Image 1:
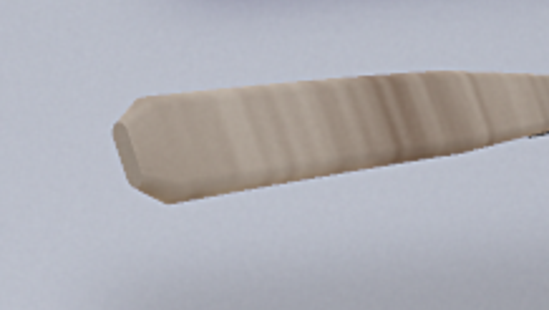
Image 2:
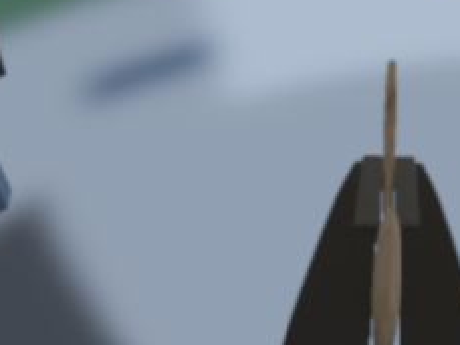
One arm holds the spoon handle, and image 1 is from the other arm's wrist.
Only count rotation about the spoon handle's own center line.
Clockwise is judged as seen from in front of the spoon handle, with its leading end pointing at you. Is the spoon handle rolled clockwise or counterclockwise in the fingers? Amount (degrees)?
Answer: Counterclockwise, 5 degrees
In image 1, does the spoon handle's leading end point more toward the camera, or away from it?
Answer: Toward
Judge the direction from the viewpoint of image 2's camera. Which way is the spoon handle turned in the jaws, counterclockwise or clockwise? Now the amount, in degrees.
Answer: Clockwise, 5 degrees
